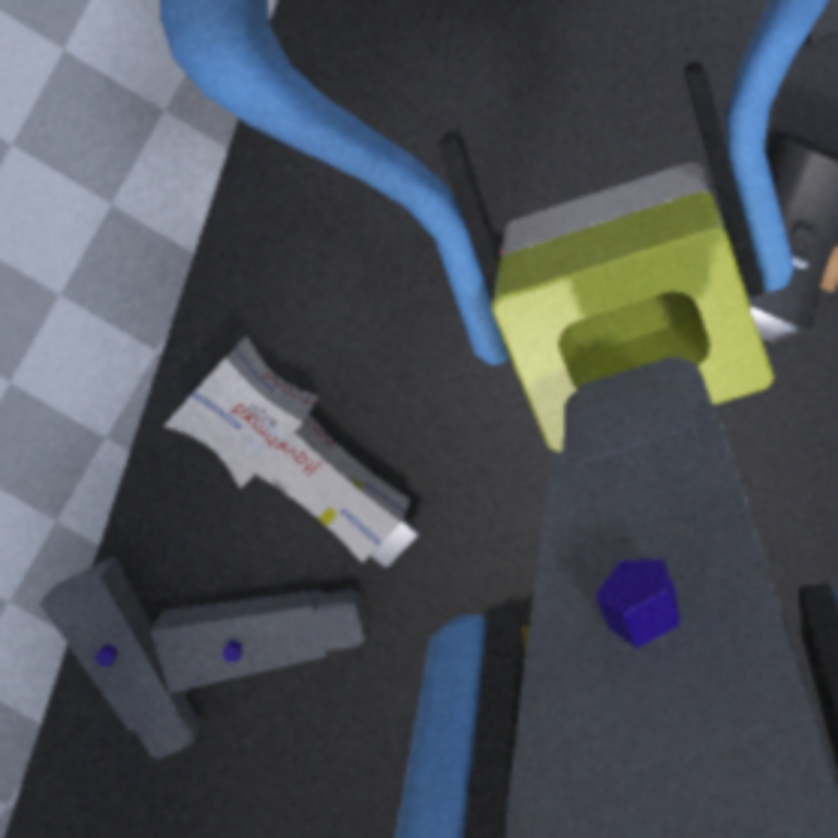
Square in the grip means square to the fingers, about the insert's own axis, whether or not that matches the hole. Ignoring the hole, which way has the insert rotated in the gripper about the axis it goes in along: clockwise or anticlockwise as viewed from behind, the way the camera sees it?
anticlockwise
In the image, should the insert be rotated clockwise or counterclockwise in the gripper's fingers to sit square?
clockwise
